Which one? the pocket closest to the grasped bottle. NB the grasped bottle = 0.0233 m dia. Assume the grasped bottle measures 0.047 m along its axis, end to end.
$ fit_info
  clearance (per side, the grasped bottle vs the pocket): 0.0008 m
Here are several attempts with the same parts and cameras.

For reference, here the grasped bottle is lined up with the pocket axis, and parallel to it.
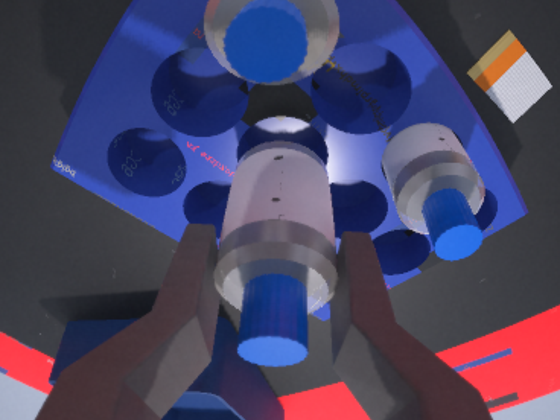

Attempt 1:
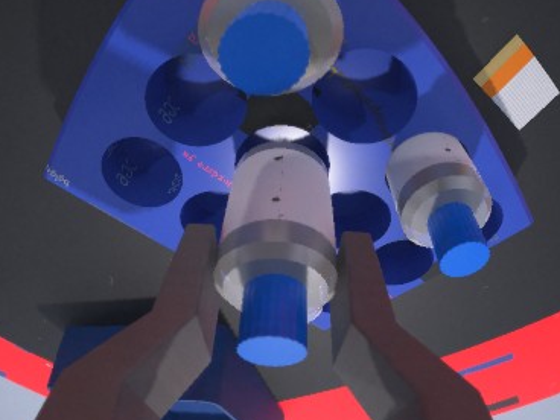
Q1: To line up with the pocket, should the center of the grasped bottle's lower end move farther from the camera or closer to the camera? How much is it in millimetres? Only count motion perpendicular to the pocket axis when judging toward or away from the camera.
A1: 0.0 mm
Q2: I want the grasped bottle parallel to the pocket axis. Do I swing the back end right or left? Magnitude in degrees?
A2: right, 0.2°
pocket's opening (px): (282, 167)
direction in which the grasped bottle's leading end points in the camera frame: [0.03, -0.78, 0.62]

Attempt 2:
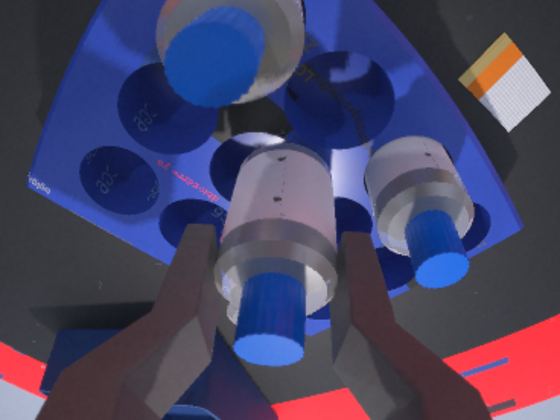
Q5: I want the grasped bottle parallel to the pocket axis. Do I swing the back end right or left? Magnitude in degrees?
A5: right, 2.1°
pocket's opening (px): (257, 174)
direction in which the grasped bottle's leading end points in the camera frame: [0.07, -0.77, 0.64]

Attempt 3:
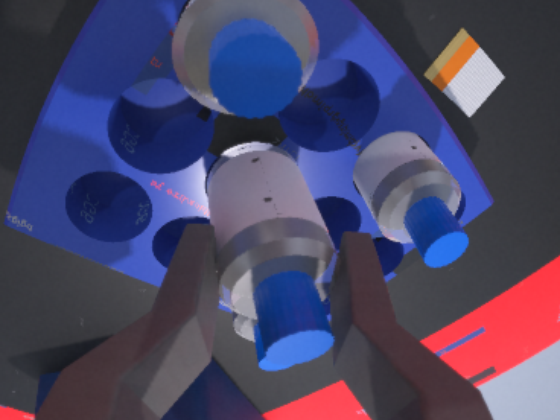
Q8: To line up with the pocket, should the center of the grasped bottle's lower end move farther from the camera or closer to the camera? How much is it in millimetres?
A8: farther, 2.5 mm
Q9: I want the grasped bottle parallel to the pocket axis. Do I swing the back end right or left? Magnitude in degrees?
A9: left, 2.5°
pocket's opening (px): (252, 184)
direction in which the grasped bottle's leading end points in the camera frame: [-0.22, -0.75, 0.62]
